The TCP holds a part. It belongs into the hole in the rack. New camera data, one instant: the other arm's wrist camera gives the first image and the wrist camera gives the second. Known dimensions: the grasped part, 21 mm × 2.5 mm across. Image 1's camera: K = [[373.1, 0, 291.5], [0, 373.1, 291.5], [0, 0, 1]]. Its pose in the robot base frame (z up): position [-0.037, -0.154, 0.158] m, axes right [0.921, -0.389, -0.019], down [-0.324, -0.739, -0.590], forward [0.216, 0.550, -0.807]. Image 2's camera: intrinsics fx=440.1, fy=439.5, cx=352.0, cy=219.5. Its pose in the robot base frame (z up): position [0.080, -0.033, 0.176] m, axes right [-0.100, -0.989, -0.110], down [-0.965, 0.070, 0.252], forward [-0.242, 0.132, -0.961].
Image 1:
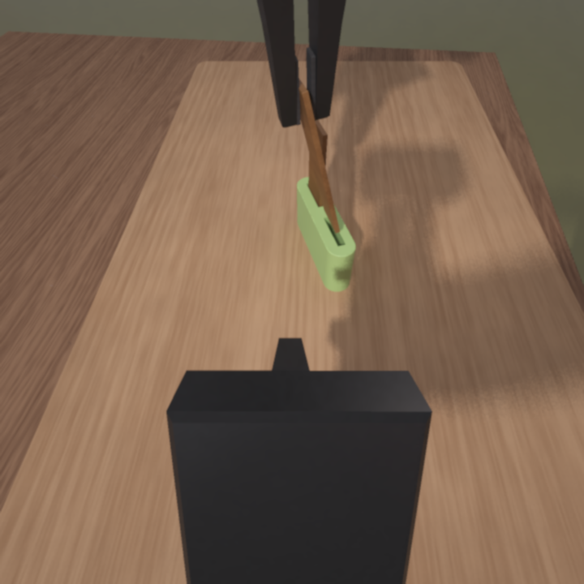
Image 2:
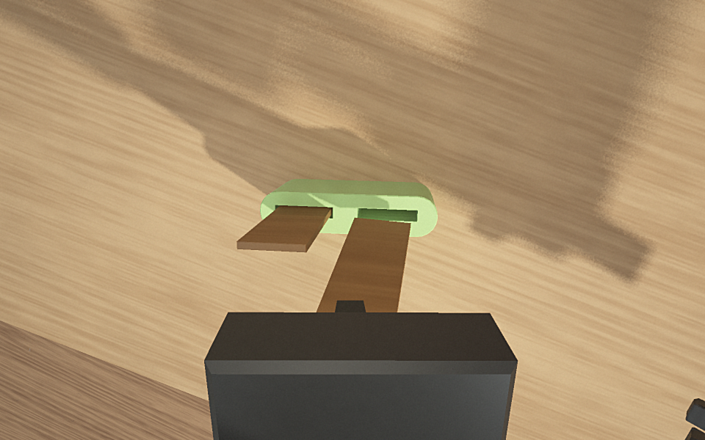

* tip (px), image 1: [331, 220]
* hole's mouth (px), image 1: [334, 230]
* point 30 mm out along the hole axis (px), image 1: [338, 186]
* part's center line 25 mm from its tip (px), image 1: [322, 183]
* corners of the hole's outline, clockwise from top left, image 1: [323, 218], [331, 216], [345, 244], [337, 246]
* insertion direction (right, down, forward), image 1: [0.02, 0.59, 0.81]
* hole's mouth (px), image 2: [387, 214]
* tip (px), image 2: [382, 222]
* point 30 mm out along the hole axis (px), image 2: [383, 237]
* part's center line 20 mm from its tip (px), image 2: [374, 251]
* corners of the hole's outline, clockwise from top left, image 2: [357, 208], [417, 210], [417, 221], [357, 219]
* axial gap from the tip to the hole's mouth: 6.7 mm
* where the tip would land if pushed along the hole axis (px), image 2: [383, 218]
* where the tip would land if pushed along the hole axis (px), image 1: [331, 229]
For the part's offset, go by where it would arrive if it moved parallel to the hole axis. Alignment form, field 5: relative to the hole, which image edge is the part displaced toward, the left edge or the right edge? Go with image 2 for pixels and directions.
Left edge
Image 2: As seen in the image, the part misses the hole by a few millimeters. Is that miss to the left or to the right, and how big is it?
To the left, 1.5 mm
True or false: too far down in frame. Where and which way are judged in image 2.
True
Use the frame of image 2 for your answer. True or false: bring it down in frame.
False
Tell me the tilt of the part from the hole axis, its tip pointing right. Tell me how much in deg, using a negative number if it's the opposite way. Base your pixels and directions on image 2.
+5
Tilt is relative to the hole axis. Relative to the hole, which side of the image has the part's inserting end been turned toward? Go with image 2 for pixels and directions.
Right
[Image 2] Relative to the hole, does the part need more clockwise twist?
No.
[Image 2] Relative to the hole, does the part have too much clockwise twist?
Yes.
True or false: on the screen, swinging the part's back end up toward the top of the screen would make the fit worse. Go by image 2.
False
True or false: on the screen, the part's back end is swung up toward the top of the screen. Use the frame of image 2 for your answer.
False
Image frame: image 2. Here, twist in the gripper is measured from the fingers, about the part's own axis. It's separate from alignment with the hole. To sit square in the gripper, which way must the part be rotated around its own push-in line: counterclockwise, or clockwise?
It must be rotated counterclockwise, by 2 degrees.
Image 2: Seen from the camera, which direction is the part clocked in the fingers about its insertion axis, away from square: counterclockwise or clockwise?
clockwise
